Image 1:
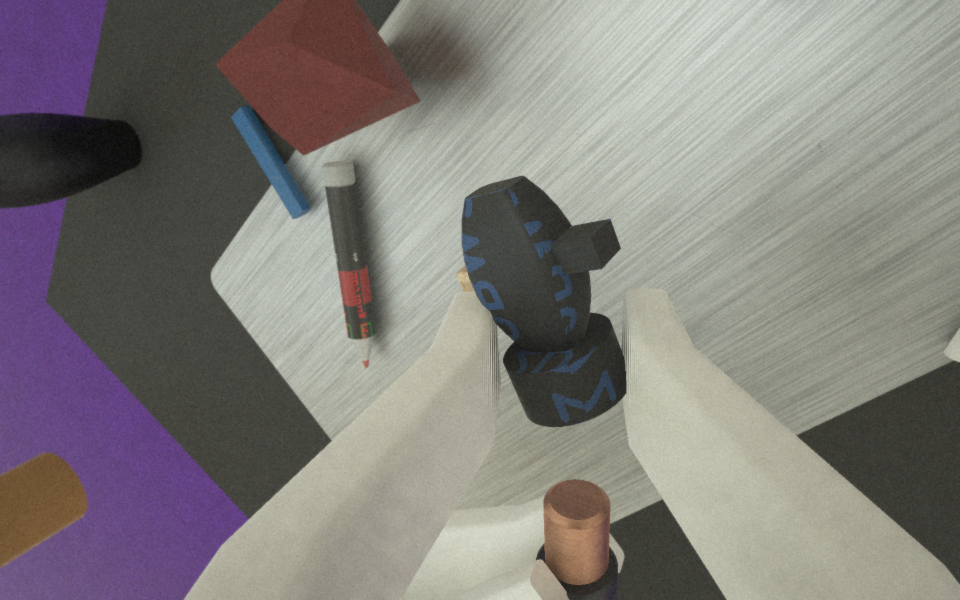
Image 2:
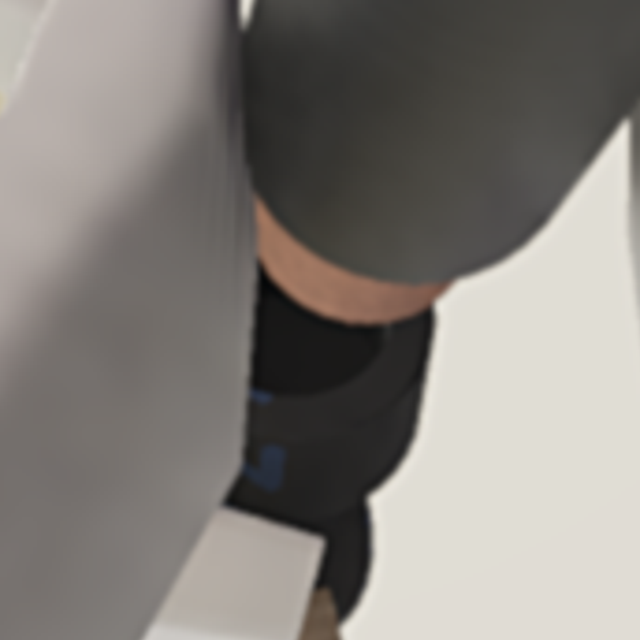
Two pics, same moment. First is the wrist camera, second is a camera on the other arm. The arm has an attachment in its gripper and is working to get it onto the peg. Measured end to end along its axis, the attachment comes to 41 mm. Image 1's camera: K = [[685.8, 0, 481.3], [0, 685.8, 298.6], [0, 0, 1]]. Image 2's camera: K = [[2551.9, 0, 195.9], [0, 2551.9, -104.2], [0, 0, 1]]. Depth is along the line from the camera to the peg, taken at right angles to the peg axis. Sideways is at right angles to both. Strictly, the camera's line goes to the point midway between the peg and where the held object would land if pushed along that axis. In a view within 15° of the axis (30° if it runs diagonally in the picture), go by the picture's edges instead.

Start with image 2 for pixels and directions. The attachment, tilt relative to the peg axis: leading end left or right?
left

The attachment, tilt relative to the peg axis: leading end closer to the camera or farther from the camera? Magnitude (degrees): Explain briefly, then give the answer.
Leading end at [288, 306]
20 mm back along its center line: [273, 456]
If it were straight, that would be at [263, 364]
The difference has a component of 82.5 px closer to the camera
At about 13.35 px/mm, that's 82.5 / 13.35 = 6.2 mm
Its tail end leans asin(6.2 / 20) = 18° that way, so its leading end points farther from the camera
Answer: 18° farther

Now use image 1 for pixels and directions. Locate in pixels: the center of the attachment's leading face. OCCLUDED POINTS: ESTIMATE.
[577, 393]

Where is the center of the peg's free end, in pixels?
[576, 498]

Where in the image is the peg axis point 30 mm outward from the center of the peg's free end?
[576, 380]

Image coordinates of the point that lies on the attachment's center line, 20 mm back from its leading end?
[538, 298]

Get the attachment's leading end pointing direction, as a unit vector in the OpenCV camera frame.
[0.38, 0.87, 0.32]

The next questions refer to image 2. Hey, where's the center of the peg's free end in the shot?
[361, 209]

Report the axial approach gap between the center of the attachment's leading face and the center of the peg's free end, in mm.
28.4

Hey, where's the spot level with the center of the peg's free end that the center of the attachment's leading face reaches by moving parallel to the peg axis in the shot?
[332, 199]

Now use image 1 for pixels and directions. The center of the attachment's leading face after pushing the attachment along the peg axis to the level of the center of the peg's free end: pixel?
[577, 505]
